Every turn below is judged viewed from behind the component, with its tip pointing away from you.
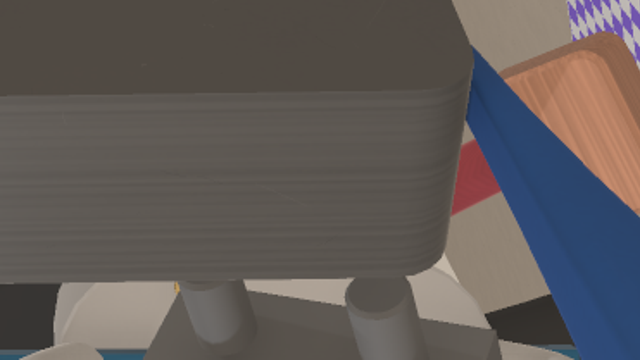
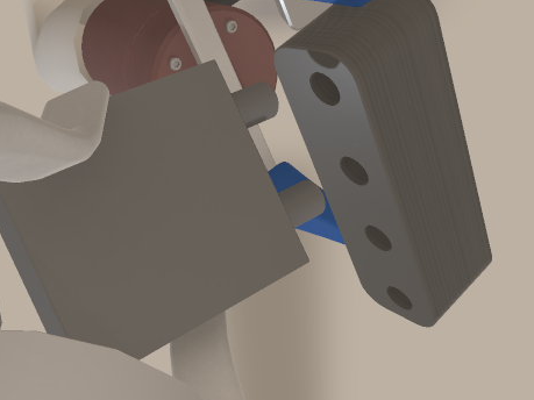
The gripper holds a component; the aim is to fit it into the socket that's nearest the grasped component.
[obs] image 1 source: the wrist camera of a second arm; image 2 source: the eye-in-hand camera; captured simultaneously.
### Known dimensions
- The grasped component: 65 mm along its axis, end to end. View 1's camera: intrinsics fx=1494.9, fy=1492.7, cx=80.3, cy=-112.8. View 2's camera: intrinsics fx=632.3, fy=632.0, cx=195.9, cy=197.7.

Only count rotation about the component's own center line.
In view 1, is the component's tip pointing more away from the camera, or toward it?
toward
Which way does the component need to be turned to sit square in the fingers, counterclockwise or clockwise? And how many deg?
clockwise, 29°
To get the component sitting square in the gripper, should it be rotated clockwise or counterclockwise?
clockwise
